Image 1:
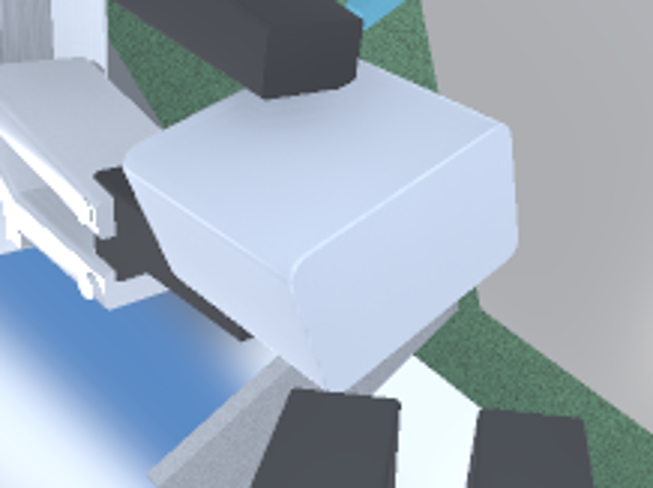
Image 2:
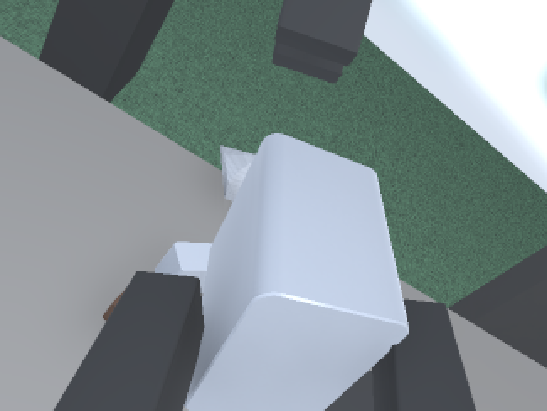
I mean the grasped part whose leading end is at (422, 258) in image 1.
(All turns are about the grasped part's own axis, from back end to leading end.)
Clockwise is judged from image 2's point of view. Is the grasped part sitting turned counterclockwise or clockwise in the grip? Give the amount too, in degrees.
Clockwise, 20.0°
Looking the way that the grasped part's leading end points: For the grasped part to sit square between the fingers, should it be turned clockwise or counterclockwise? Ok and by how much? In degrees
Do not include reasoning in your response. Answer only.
Counterclockwise, 20.0°
